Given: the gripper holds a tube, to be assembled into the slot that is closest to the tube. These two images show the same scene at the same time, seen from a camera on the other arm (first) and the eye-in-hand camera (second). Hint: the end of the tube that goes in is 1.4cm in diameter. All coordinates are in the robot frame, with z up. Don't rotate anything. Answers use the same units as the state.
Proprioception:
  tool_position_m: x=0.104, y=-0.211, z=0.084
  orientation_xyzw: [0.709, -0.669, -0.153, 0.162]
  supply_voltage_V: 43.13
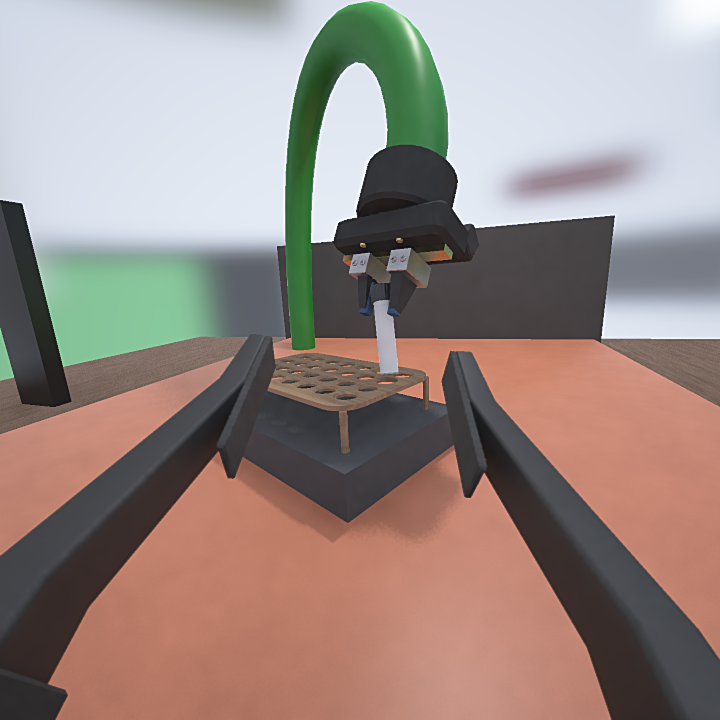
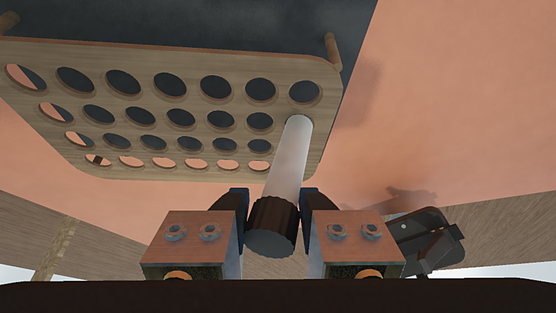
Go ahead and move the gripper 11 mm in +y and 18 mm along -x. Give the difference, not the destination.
x=-0.018, y=0.011, z=0.000
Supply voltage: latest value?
43.13 V
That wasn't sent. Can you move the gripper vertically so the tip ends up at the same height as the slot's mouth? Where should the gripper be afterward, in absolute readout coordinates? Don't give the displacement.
x=0.104, y=-0.211, z=0.080
